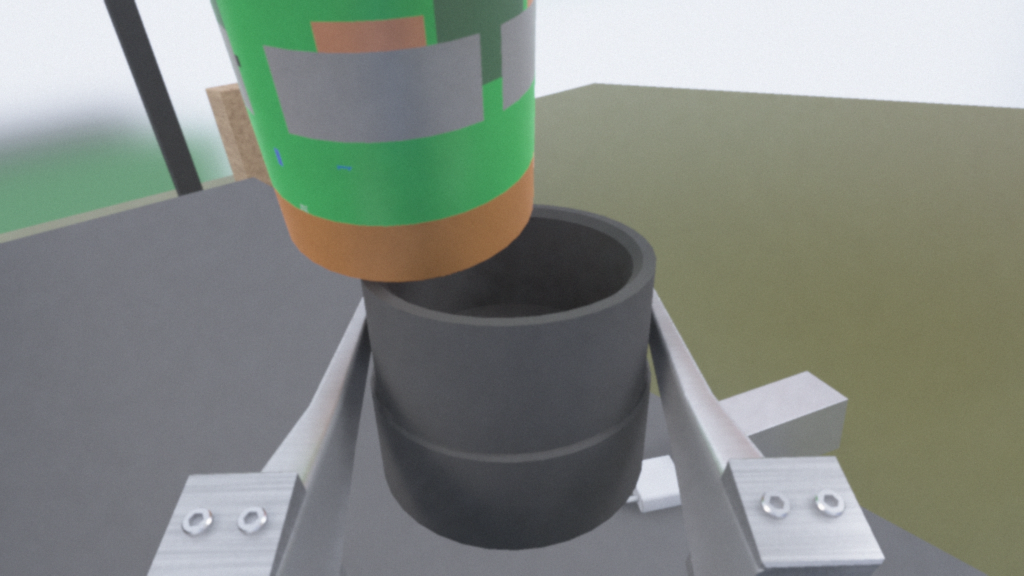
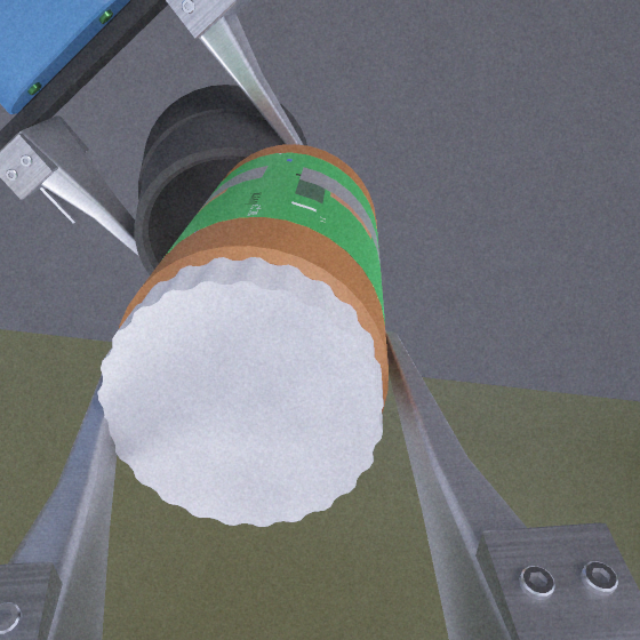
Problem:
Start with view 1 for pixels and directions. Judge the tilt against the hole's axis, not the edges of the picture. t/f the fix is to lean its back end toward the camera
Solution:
false
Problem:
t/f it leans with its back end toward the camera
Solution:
true
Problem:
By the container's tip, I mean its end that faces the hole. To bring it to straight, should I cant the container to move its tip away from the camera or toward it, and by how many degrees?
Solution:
Tip toward the camera, 16°
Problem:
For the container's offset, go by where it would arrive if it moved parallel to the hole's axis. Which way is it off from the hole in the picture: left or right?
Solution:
Left
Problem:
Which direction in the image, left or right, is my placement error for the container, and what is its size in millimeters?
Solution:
Left, 21.2 mm
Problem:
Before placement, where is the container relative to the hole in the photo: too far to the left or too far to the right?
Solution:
It's too far to the left.
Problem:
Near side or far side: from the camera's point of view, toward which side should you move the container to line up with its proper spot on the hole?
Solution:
Near side
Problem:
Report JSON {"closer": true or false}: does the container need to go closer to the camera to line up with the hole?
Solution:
{"closer": true}
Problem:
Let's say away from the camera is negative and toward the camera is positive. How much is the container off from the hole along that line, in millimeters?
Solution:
-9.2 mm
